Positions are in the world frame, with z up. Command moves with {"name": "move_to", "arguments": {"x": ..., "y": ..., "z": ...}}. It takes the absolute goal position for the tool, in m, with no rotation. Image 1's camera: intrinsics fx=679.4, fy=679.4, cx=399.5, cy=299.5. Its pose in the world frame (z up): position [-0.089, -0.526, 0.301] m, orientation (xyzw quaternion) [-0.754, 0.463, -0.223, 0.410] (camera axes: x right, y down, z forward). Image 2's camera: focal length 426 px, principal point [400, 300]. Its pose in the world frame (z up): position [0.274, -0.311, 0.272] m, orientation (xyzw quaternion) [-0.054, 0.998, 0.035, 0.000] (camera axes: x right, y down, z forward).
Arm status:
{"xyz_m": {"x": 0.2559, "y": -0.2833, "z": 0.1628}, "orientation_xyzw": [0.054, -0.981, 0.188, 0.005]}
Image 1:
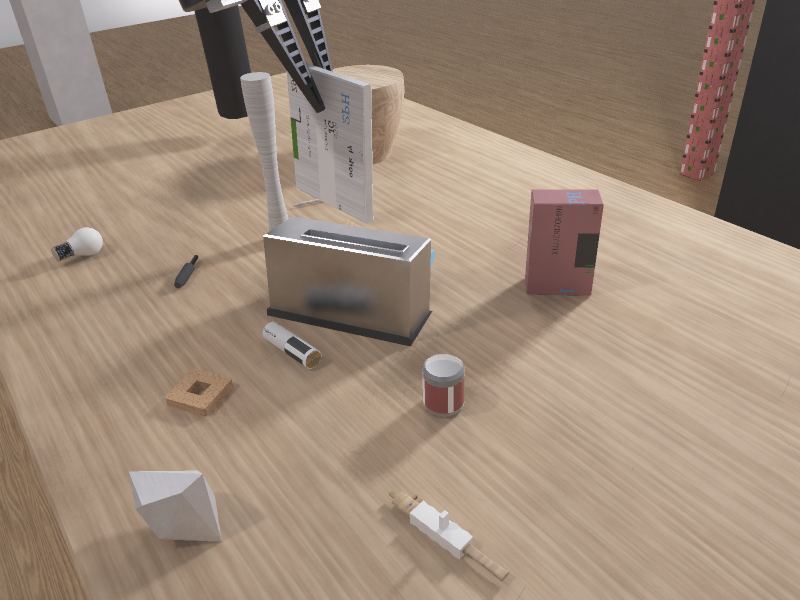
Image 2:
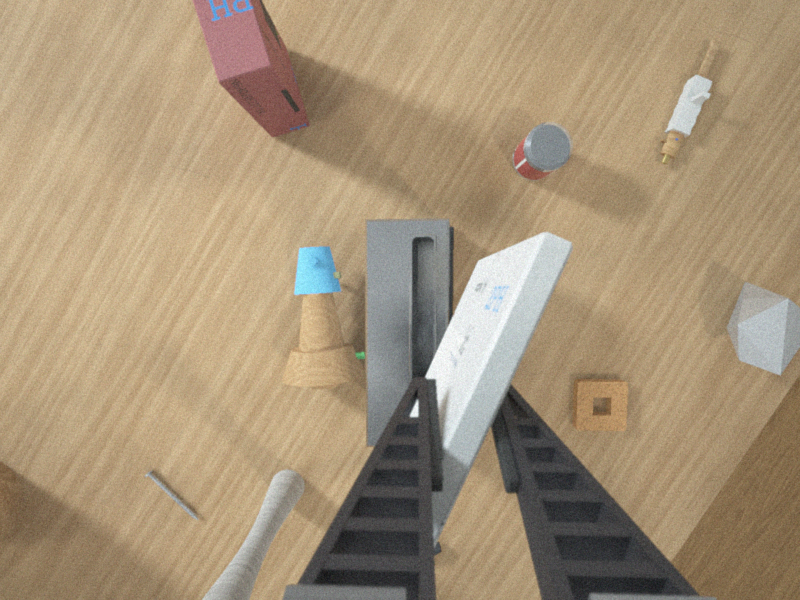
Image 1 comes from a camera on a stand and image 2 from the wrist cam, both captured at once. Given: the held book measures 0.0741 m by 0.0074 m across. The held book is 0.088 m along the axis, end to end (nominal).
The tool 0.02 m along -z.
{"name": "move_to", "arguments": {"x": 0.2559, "y": -0.2833, "z": 0.1428}}

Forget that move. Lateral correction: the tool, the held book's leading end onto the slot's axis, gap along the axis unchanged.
{"name": "move_to", "arguments": {"x": 0.2698, "y": -0.2901, "z": 0.1613}}
